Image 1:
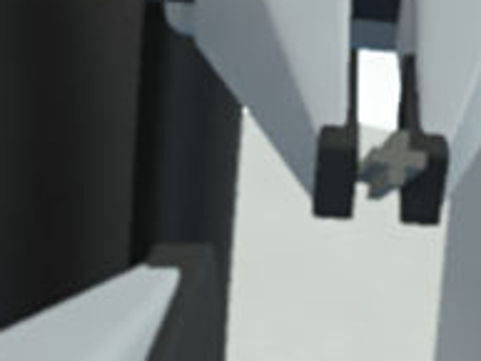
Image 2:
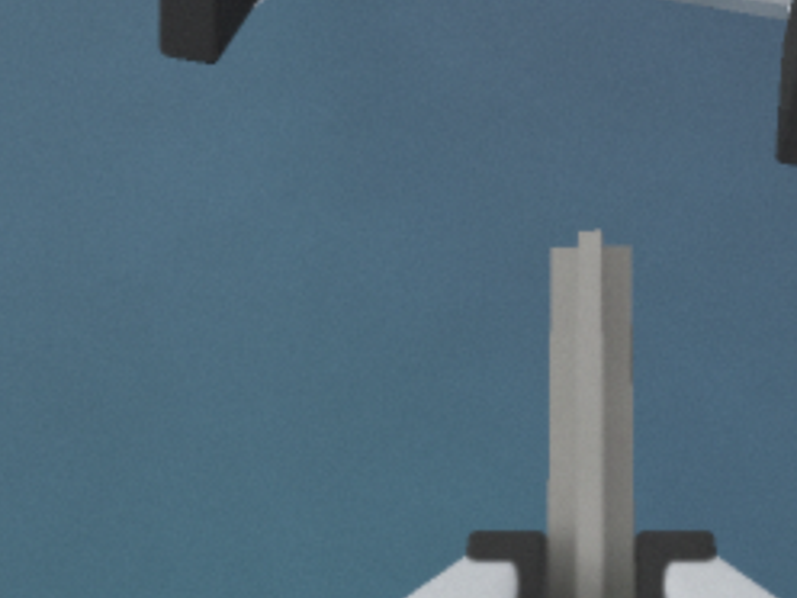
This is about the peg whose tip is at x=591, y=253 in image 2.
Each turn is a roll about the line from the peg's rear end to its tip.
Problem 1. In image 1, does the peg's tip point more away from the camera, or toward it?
Toward
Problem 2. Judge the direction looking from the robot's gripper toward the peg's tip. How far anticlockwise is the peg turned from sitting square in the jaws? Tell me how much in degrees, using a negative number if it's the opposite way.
3
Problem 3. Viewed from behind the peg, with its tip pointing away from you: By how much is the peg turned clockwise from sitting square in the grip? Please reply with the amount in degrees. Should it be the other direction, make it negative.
-3
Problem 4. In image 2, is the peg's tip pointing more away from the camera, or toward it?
Away
